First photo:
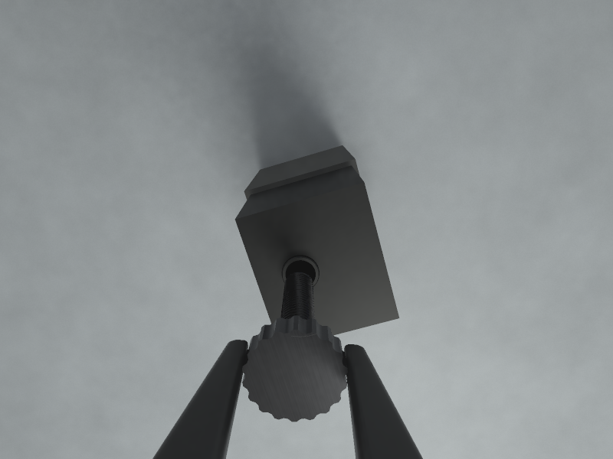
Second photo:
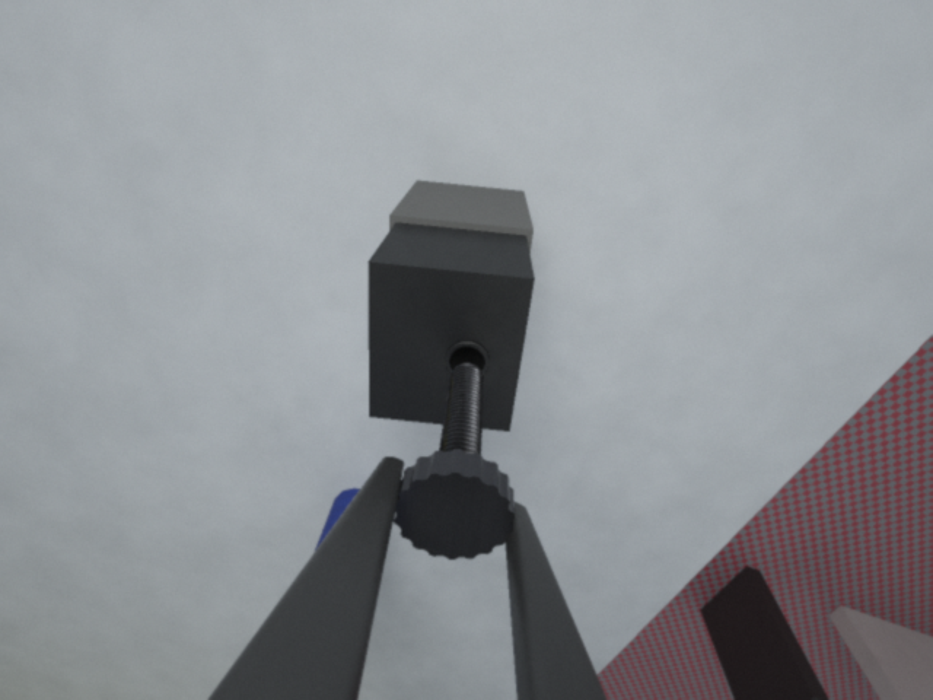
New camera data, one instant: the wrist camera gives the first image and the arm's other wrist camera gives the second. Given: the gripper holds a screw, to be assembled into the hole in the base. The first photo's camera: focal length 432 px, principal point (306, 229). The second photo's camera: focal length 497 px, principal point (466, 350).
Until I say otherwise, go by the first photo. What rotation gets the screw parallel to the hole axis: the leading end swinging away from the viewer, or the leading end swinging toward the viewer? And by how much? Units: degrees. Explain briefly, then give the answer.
If it were straight, the screw would be seen about 23° from end-on
It's seen about 23° from end-on
Its back end leans 23 - 23 = 0°
=> 0 degrees
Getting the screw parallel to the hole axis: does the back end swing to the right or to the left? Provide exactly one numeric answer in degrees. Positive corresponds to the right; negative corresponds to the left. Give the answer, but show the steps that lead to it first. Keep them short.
Leading end at (298, 284)
50 mm back along its center line: (296, 350)
If it were straight, that would be at (296, 350)
The difference has a component of 0.0 px to the right
At about 3.34 px/mm, that's 0.0 / 3.34 = 0.0 mm
Its back end leans asin(0.0 / 50) = 0° that way
=> 0
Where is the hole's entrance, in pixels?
(300, 274)
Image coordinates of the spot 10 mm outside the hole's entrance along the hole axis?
(300, 283)
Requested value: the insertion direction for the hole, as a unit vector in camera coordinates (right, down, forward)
[0.00, -0.27, 0.96]
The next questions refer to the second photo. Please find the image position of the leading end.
(467, 377)
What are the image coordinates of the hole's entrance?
(467, 362)
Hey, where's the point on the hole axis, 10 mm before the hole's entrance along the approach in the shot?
(465, 376)
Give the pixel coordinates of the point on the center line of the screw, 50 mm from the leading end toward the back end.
(457, 479)
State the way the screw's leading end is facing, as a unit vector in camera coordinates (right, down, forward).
[0.05, -0.48, 0.88]
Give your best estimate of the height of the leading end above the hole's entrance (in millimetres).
10.5 mm
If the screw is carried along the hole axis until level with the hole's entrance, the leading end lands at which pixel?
(468, 362)
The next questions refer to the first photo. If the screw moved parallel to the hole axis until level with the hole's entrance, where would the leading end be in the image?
(299, 275)
